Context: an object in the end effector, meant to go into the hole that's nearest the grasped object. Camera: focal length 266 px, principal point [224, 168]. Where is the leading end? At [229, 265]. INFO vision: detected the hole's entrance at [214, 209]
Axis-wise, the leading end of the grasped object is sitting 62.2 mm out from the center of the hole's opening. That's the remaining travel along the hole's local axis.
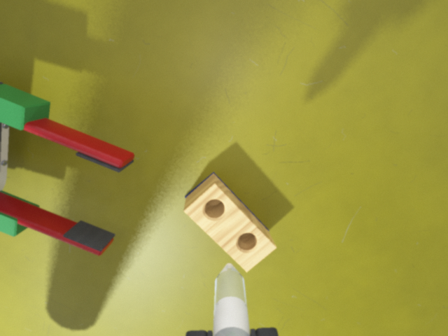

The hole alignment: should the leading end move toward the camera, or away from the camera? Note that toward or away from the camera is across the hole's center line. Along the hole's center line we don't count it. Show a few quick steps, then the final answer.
Leading end at [229, 265], hole at [214, 209]
Gap along the axis ≈ 62.2 mm
Pushed straight in, it lands at [222, 220]
Its miss has a component of 12.2 px away from the camera
Scale that way ≈ 1.13 px/mm
Offset = 12.2 / 1.13 = 10.8 mm
=> Toward

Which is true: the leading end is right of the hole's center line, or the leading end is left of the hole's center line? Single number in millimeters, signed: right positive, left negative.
+4.7

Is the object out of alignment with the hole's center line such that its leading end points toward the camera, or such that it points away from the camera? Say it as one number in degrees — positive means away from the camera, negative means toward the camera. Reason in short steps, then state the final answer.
If it were straight, the object would be seen about 35° from end-on
It's seen about 37° from end-on
Its back end leans 37 - 35 = 2° away from the camera, so its leading end points toward the camera
=> -2

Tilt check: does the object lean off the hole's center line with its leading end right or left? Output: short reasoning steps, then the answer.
Leading end at [229, 265]
30 mm back along its center line: [230, 304]
If it were straight, that would be at [234, 302]
The difference has a component of 4.6 px left
At about 2.04 px/mm, that's 4.6 / 2.04 = 2.3 mm
Its back end leans asin(2.3 / 30) = 4° that way, so its leading end points right
=> Right
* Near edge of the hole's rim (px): [213, 200]
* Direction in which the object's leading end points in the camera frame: [0.00, -0.28, 0.96]
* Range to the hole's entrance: 21.9 cm
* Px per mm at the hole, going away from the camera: 1.1
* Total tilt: 5°
